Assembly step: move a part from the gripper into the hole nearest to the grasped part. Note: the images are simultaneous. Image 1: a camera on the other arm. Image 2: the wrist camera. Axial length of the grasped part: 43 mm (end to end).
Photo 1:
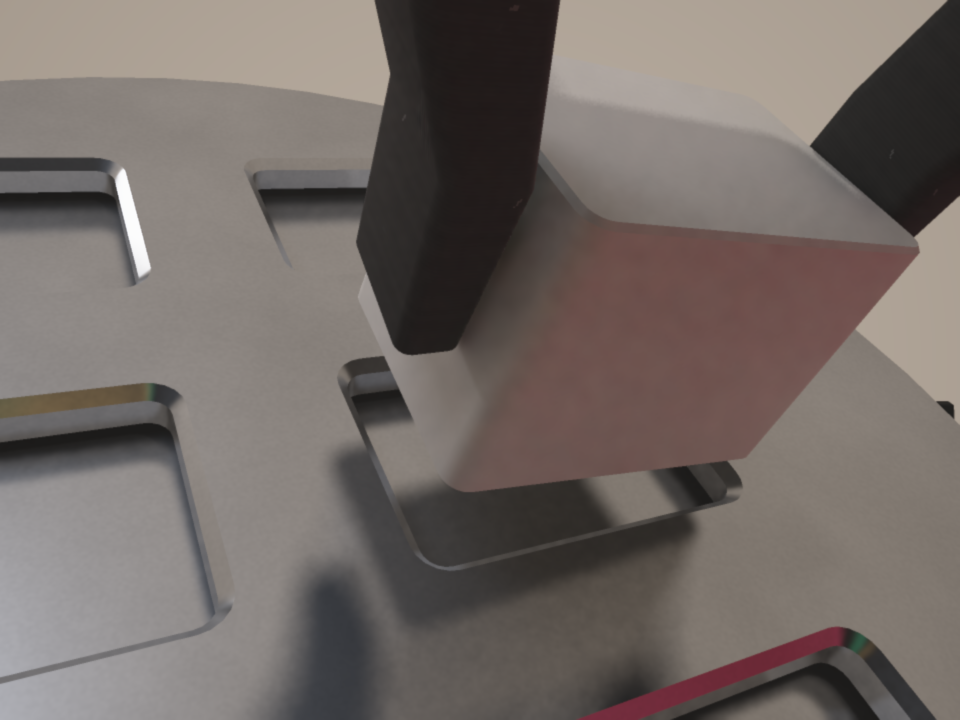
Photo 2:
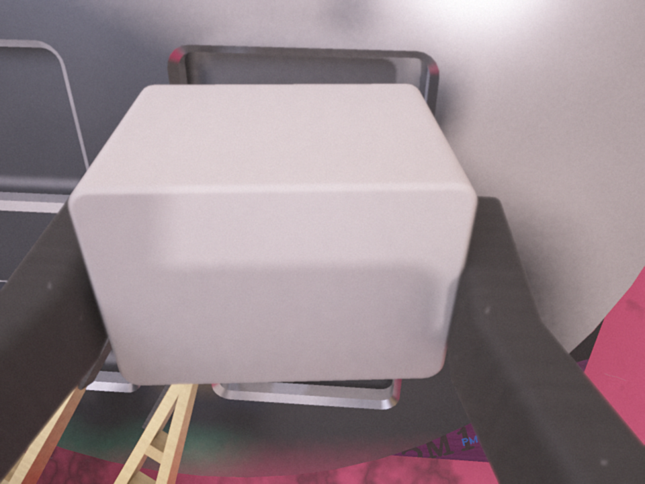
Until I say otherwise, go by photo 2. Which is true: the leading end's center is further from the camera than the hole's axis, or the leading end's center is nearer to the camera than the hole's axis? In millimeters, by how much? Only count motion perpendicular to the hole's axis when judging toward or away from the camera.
2.1 mm further
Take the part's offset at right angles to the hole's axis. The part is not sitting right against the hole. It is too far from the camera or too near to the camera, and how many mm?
Too far from the camera, by 2.1 mm.
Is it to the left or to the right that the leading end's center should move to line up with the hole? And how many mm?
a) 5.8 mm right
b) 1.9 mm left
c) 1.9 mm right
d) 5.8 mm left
c
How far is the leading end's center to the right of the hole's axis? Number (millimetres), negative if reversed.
-1.9
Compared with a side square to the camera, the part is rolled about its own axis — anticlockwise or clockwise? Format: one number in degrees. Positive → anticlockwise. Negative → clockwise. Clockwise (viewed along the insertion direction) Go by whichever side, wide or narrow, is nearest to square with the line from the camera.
4
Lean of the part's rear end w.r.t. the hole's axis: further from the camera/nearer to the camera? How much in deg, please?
1° further
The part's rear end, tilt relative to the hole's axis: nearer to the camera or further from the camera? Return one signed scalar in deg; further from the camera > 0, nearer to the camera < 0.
1
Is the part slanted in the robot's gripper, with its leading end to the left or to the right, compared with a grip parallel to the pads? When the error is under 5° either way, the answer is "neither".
Left
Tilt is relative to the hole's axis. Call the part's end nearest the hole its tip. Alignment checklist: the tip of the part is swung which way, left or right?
left
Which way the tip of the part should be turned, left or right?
It should be turned to the right.
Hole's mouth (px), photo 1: [542, 429]
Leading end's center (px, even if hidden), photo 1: [557, 376]
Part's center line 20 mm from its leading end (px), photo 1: [613, 280]
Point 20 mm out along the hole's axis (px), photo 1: [577, 340]
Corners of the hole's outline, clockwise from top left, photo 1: [343, 368], [617, 336], [740, 489], [432, 563]
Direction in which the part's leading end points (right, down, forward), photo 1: [-0.35, 0.71, 0.60]
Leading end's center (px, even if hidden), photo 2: [284, 172]
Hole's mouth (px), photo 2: [302, 144]
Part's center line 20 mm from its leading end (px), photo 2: [282, 221]
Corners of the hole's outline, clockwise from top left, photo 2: [173, 53], [432, 60], [413, 223], [194, 212]
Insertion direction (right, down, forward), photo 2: [0.08, -0.53, 0.85]
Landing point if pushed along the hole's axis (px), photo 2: [292, 149]
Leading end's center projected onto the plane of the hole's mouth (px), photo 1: [533, 437]
